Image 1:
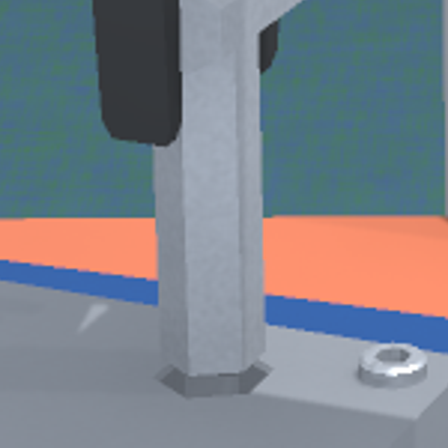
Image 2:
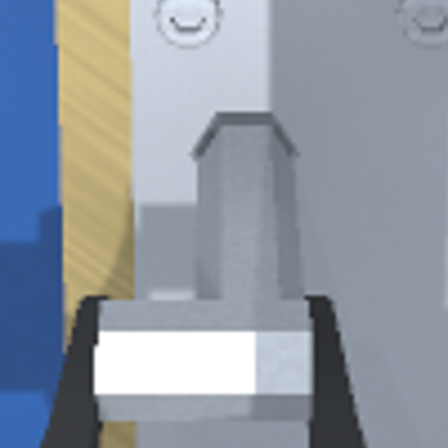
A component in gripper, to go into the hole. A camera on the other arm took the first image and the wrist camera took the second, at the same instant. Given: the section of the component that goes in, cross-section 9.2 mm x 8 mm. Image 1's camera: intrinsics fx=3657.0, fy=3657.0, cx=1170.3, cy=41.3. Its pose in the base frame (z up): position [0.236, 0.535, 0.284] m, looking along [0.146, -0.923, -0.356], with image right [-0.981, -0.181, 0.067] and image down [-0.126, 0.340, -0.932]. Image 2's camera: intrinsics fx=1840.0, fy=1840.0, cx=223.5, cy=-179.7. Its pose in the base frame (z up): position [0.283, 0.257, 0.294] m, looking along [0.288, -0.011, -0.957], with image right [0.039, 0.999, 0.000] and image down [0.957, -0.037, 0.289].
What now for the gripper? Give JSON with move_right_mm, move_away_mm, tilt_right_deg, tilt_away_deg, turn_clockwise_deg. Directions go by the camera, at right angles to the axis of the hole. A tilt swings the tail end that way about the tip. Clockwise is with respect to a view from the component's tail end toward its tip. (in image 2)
{"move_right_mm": -0.1, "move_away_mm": 0.0, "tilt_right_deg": 0, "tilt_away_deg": 0, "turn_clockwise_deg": 0}
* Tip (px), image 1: [213, 360]
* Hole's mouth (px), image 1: [213, 373]
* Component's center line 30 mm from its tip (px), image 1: [204, 51]
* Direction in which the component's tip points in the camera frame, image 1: [-0.07, 0.93, 0.36]
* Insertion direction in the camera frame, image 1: [-0.07, 0.93, 0.36]
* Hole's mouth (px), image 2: [244, 154]
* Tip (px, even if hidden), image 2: [245, 160]
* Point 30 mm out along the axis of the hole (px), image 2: [248, 324]
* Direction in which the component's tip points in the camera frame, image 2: [0.00, -0.29, 0.96]
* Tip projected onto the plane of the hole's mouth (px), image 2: [245, 154]
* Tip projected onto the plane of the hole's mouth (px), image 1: [213, 373]
